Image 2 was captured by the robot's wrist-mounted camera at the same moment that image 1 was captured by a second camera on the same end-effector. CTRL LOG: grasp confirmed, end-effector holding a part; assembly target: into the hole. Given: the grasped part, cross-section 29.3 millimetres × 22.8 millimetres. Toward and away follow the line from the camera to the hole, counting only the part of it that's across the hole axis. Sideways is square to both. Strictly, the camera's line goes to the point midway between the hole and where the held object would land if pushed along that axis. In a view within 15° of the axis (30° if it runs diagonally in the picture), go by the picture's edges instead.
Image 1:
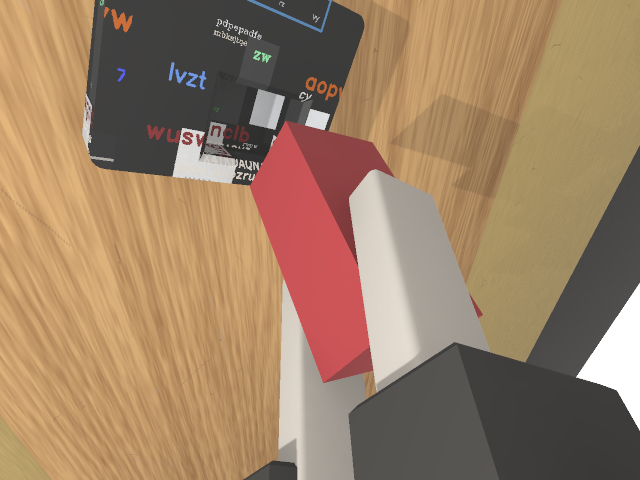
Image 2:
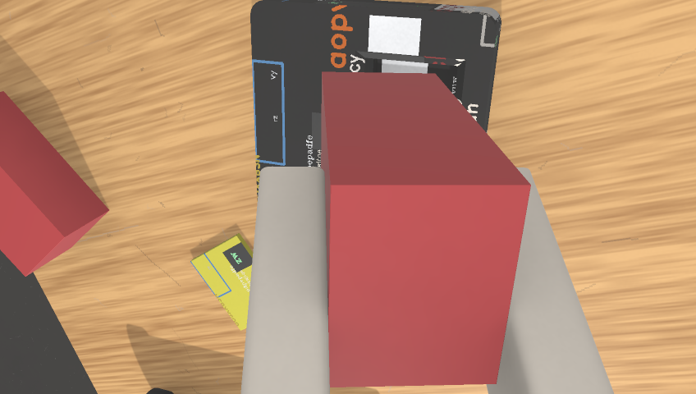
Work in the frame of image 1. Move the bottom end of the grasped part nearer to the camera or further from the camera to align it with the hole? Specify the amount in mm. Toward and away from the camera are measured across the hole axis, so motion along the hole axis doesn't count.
Nearer, 3.3 mm
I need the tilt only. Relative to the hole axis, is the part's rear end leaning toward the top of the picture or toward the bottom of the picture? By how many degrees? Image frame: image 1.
Down, 20°
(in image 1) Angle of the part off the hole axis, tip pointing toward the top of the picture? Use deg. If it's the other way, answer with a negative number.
+20
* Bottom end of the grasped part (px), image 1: (311, 163)
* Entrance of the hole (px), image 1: (258, 129)
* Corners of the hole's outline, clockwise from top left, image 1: (223, 79), (306, 103), (286, 168), (205, 156)
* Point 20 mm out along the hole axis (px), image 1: (286, 151)
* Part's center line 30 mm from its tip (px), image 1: (354, 249)
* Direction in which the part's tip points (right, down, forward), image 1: [-0.36, -0.79, 0.50]
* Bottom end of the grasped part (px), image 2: (375, 141)
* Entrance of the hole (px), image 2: (404, 122)
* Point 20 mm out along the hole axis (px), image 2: (385, 145)
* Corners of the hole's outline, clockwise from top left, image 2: (362, 59), (456, 67), (444, 182), (358, 170)
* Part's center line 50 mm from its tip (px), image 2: (413, 267)
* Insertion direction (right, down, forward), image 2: [0.30, -0.38, 0.87]
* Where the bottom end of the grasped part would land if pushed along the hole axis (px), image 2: (404, 108)
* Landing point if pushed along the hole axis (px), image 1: (267, 130)
